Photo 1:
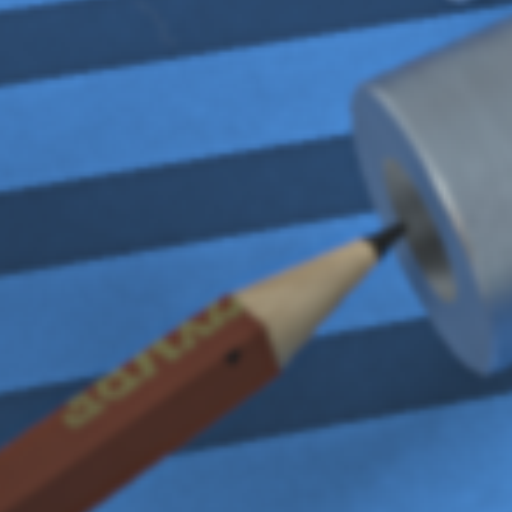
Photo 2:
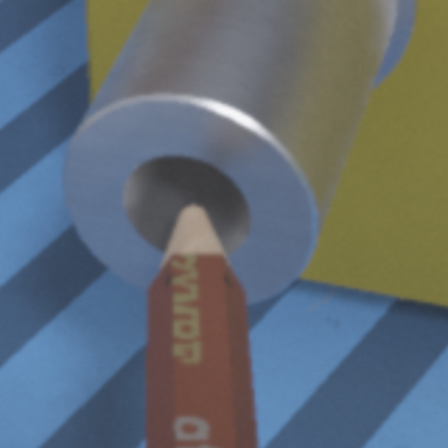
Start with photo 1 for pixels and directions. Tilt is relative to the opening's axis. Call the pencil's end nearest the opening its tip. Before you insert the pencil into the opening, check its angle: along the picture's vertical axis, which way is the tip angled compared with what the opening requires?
Up
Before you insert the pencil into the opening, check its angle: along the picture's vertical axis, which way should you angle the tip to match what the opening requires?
Down
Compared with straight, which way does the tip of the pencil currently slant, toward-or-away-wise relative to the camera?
Away from the camera
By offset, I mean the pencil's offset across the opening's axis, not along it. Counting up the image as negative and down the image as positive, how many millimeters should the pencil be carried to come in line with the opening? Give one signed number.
+0.8 mm
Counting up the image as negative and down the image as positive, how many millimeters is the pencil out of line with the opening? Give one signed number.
-0.8 mm
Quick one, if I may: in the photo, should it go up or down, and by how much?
Down, 0.8 mm
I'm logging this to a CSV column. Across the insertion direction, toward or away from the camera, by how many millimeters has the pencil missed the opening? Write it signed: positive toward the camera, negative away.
3.2
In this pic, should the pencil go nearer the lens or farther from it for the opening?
Farther
